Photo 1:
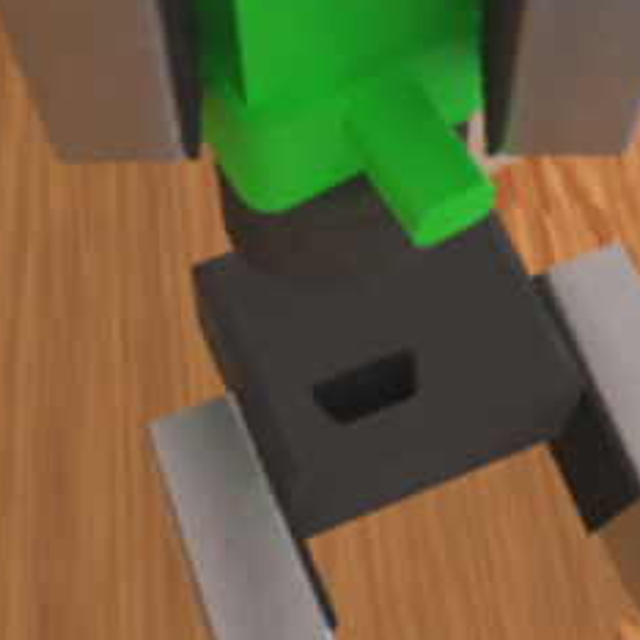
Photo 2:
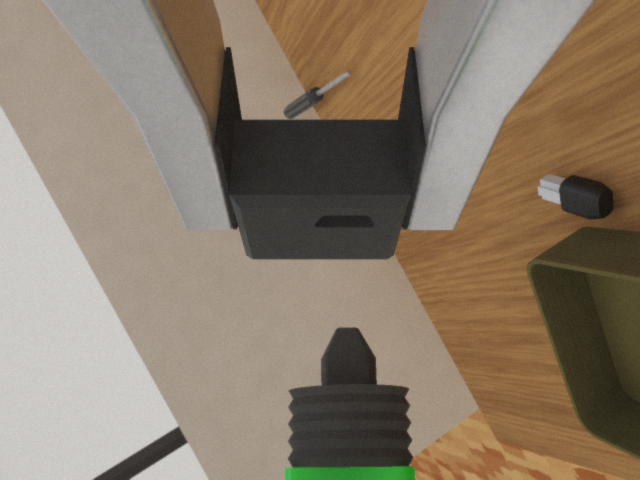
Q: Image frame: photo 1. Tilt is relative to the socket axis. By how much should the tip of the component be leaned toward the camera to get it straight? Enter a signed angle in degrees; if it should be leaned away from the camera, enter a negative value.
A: -4°
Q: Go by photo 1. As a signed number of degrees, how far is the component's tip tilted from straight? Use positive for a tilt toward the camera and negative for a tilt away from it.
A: +4°
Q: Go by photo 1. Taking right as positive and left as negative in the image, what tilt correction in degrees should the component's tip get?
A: -3°
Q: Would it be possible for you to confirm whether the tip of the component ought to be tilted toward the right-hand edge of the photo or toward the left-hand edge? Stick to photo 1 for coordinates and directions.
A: It ought to be tilted toward the left-hand edge.
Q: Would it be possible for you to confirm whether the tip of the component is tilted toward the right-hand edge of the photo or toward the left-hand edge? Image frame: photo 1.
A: It is tilted toward the right-hand edge.
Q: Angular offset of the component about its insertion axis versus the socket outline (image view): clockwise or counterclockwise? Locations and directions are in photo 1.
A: counterclockwise
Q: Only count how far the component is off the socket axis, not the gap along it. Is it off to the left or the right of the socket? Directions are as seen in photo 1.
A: left
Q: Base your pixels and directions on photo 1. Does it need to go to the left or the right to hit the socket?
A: right
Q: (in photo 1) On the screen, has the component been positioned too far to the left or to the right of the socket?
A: It has been positioned too far to the left.
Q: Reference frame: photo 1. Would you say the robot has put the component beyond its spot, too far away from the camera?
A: Yes
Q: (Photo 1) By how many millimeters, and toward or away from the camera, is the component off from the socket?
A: 5.2 mm away from the camera.
